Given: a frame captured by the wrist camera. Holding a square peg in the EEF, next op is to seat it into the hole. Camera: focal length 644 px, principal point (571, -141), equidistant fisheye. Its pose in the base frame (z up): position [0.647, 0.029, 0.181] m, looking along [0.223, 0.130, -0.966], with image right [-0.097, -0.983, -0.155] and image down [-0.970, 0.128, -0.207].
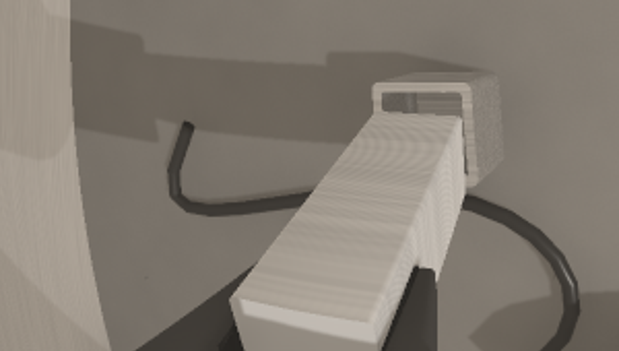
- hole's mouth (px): (423, 134)
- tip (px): (419, 154)
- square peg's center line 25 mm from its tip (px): (394, 202)
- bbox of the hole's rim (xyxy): [380, 91, 468, 177]
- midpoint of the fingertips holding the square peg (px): (354, 270)
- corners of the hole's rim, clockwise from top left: (380, 91), (461, 92), (468, 177), (388, 173)
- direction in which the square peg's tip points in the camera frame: [0.00, 0.00, 1.00]
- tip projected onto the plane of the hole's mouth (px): (427, 149)

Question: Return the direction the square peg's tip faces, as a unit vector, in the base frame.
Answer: [0.22, 0.13, -0.97]

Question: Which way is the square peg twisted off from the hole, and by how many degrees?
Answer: Clockwise, 5°

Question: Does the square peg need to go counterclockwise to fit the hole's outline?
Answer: Yes

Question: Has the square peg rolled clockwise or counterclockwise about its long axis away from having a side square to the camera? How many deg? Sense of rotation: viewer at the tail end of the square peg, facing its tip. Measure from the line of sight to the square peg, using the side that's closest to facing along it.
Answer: counterclockwise, 27 deg

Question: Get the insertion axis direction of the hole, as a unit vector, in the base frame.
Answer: [0.00, 0.00, -1.00]

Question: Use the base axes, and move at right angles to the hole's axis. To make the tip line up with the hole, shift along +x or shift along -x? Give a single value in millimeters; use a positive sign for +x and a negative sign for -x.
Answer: +4.0

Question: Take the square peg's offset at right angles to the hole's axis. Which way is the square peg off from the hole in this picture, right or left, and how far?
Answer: Right, 1.1 mm

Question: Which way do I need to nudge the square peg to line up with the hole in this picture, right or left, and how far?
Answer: Left, 1.1 mm

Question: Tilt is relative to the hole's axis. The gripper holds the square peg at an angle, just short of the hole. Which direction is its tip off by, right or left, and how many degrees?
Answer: Left, 9 degrees

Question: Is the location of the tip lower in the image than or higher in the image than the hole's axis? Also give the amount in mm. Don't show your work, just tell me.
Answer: lower, 3.9 mm

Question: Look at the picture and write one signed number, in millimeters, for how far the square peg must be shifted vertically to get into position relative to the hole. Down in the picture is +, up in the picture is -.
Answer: -3.9 mm

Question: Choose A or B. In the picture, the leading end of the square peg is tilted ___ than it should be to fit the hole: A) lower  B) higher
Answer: B

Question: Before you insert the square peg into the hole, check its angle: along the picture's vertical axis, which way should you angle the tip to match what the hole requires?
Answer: Down
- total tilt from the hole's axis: 15 deg
